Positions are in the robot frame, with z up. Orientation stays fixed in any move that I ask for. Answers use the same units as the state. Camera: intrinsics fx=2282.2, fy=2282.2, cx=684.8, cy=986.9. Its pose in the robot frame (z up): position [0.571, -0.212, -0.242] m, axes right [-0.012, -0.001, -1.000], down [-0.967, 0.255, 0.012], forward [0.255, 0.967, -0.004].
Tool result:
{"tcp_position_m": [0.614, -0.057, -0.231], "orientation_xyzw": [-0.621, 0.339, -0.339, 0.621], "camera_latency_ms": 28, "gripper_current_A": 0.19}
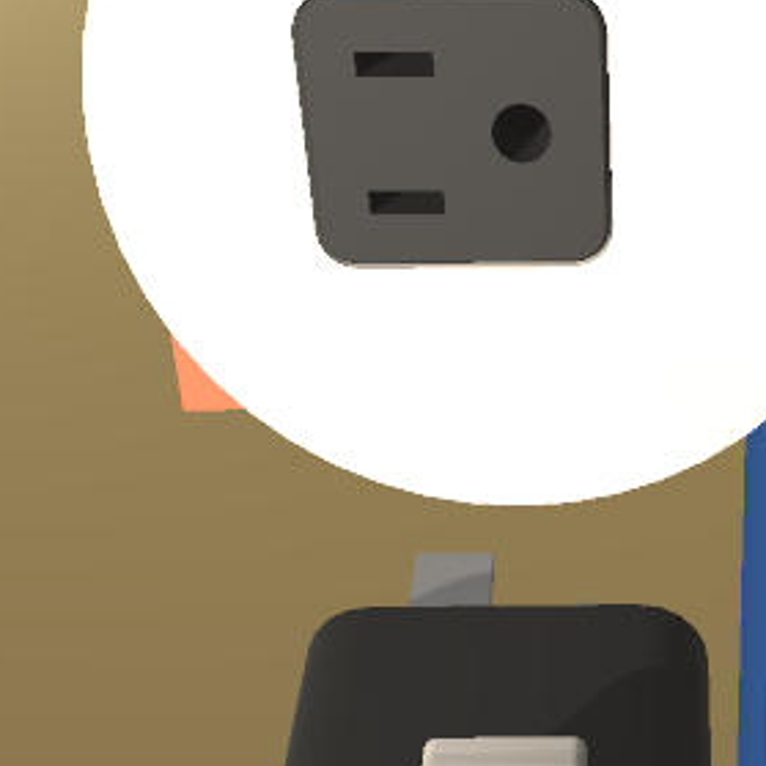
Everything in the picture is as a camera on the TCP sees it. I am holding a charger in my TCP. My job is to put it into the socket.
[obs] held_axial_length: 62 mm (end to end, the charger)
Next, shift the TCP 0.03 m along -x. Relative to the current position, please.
[-0.030, 0.000, 0.000]

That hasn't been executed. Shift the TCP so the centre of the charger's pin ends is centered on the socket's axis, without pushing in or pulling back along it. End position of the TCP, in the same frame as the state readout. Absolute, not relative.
[0.627, -0.077, -0.225]
